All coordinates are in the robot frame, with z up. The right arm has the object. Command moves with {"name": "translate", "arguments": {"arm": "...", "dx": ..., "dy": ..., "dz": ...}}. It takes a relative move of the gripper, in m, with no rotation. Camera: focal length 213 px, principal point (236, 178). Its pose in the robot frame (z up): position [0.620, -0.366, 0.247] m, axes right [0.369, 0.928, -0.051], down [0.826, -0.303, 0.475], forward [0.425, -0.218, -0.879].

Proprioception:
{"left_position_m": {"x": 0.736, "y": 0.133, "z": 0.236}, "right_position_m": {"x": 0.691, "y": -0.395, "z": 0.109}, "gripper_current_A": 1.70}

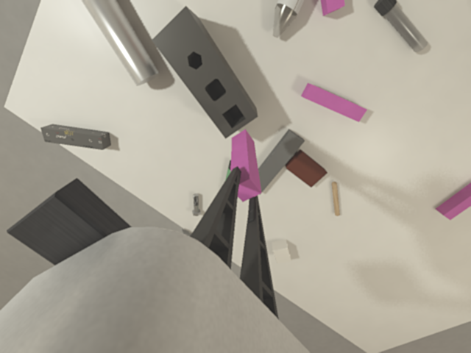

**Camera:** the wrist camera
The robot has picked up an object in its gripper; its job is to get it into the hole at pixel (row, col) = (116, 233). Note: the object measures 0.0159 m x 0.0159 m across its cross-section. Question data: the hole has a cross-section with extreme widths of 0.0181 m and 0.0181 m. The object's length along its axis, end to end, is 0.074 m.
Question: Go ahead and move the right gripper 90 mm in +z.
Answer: {"name": "translate", "arguments": {"arm": "right", "dx": 0.000, "dy": 0.000, "dz": 0.090}}
